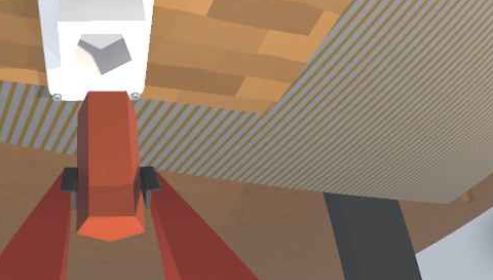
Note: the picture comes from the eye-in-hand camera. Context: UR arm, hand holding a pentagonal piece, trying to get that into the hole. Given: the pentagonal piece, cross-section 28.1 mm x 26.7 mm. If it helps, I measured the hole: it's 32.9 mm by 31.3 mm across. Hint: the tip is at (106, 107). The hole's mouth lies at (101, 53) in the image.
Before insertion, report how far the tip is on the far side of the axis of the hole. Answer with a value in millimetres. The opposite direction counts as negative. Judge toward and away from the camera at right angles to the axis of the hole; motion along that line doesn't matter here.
-0.6

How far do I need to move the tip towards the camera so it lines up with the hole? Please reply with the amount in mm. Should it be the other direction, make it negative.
-0.6

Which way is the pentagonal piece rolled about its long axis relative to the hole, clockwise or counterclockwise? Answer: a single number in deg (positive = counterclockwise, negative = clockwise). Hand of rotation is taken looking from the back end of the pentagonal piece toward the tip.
0

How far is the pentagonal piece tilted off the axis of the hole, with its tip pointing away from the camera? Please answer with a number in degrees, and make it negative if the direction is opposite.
0

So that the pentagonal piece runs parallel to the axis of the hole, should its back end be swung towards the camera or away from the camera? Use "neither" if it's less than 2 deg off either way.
neither
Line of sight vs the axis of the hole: 46 deg
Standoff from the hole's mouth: 36.1 mm
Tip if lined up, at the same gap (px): (103, 108)
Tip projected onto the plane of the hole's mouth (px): (104, 52)
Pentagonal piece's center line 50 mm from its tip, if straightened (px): (110, 203)
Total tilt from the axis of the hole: 0 deg
